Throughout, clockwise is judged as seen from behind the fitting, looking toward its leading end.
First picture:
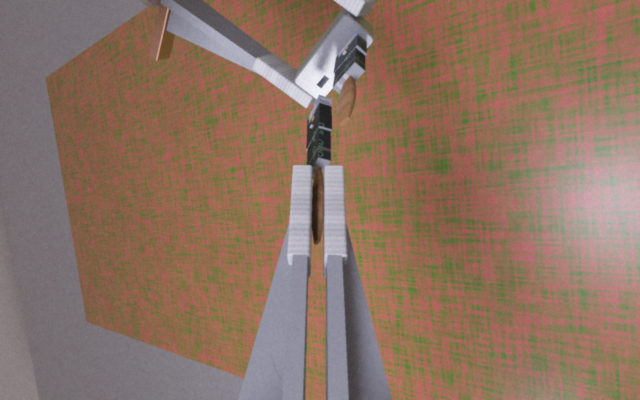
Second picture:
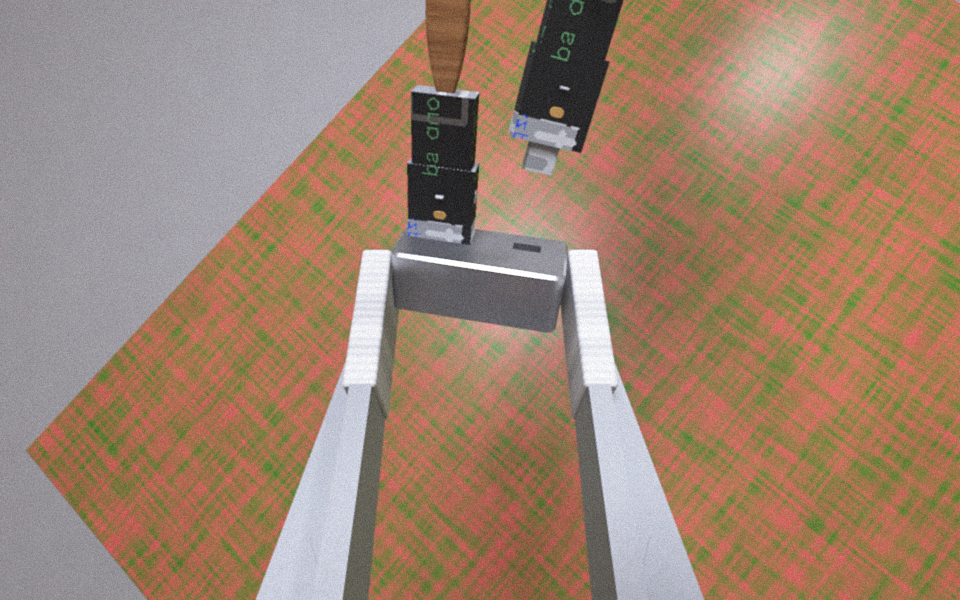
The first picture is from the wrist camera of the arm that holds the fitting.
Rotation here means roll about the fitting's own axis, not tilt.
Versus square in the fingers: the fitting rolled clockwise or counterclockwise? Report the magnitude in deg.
clockwise, 21 degrees
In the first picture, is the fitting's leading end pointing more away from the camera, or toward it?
away
